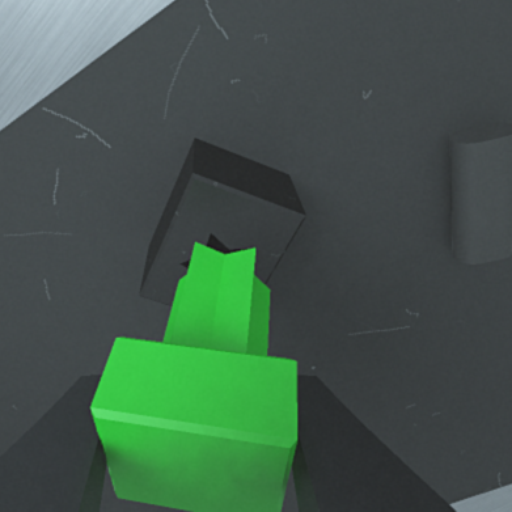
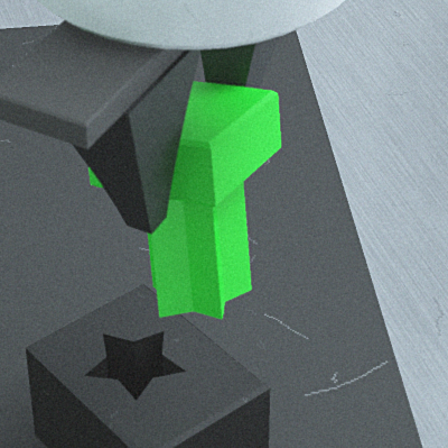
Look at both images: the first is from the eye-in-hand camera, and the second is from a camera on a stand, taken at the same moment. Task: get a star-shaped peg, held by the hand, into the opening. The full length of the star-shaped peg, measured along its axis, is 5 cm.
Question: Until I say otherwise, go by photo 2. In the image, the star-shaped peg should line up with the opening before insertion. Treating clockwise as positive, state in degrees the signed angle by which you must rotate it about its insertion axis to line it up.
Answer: +22.2°
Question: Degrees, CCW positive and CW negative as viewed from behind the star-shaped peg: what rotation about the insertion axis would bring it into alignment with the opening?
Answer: -22.2°
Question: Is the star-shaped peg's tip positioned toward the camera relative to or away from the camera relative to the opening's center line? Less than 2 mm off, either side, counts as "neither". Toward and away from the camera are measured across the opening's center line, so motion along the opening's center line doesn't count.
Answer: toward
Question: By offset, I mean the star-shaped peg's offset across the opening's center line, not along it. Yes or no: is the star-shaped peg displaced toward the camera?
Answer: Yes
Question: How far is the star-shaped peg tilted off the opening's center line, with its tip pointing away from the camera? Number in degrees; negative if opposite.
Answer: -12.1
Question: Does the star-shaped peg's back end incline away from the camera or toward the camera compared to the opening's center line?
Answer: away
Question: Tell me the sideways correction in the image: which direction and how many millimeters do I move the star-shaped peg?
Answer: Left, 16.7 mm
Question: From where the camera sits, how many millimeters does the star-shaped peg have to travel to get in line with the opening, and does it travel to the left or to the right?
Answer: 16.7 mm, to the left
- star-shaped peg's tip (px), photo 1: [224, 274]
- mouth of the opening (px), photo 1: [220, 266]
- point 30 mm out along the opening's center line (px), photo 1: [223, 328]
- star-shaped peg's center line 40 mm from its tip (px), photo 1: [200, 422]
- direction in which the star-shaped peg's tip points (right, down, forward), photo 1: [0.16, -0.58, 0.80]
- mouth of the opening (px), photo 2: [134, 361]
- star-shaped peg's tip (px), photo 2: [198, 296]
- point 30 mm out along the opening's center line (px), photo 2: [130, 274]
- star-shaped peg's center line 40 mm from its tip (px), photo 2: [185, 146]
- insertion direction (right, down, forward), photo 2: [0.06, 0.81, 0.58]
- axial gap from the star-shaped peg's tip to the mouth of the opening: 30.7 mm
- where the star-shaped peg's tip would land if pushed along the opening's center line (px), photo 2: [200, 386]
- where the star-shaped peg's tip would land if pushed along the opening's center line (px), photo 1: [220, 217]
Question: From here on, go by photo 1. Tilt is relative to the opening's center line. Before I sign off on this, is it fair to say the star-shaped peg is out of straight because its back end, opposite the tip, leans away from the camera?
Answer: Yes
